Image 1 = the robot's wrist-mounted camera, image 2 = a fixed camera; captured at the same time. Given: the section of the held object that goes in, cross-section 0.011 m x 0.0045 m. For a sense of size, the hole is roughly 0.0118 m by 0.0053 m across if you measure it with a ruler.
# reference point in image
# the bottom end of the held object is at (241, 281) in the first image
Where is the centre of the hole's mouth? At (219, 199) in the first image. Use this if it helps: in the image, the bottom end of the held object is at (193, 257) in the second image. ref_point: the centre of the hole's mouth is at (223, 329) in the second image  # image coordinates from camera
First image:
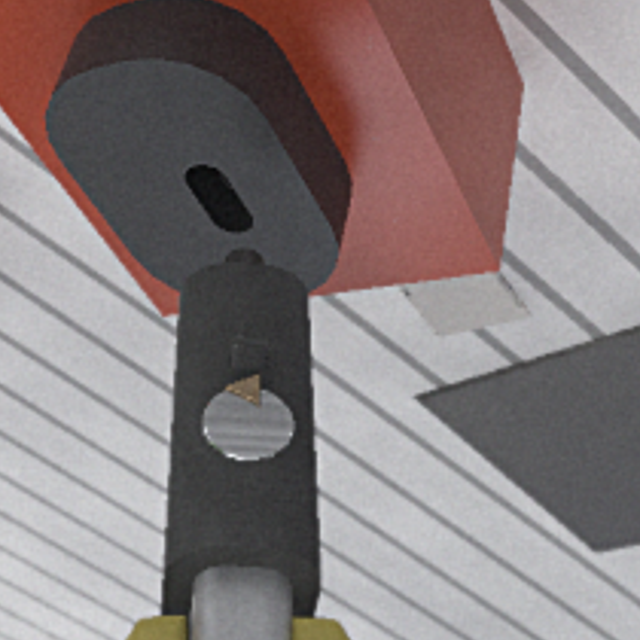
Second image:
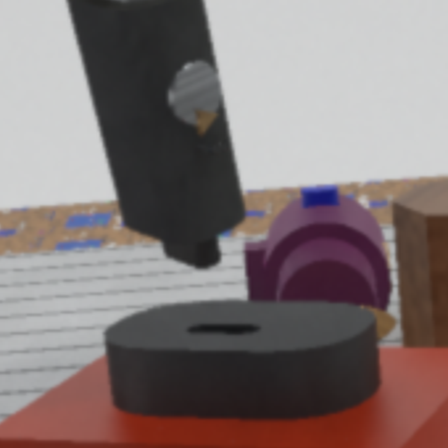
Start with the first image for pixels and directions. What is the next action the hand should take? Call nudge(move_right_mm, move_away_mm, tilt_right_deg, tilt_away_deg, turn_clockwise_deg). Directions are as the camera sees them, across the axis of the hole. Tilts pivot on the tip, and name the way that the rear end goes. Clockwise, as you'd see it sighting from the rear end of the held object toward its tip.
nudge(-4.9, 2.1, -10, 7, -30)
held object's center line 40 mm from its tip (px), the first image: (239, 602)
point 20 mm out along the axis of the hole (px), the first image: (179, 336)
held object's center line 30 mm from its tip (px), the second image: (148, 59)
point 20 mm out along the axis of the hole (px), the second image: (209, 196)
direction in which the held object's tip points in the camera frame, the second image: [0.13, 0.81, 0.57]
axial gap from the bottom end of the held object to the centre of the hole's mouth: 12 mm
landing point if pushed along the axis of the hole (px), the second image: (202, 338)
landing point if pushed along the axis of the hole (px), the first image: (263, 199)
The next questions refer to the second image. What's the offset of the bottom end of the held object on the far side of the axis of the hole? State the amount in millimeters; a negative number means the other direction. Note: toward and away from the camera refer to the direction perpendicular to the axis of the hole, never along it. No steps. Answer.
-4
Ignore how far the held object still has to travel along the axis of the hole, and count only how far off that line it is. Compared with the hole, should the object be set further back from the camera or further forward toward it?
Further back
